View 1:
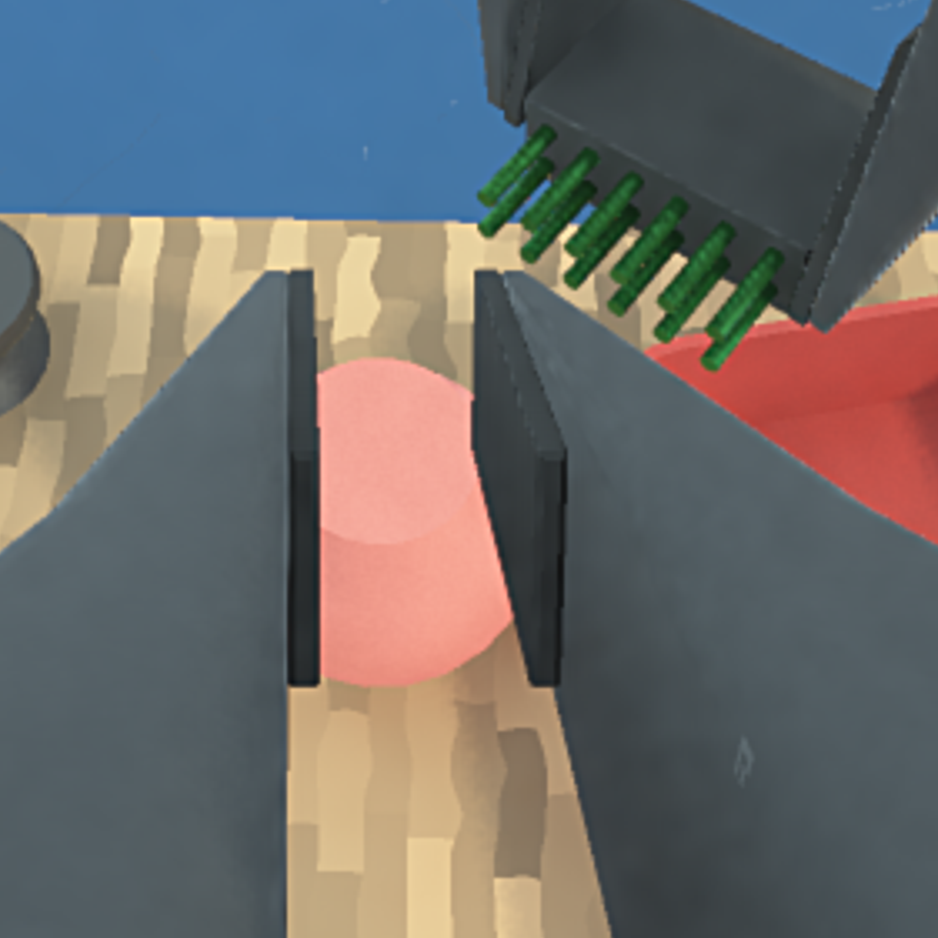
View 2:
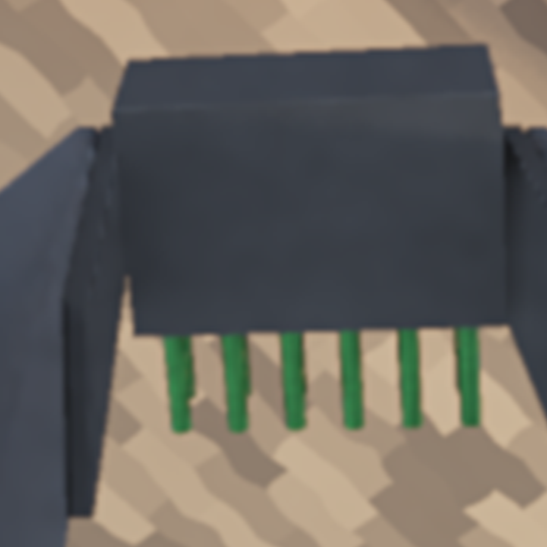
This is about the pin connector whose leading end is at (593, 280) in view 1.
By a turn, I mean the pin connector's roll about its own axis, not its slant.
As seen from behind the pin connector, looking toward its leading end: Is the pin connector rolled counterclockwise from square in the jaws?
No

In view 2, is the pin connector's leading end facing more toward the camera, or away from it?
Away
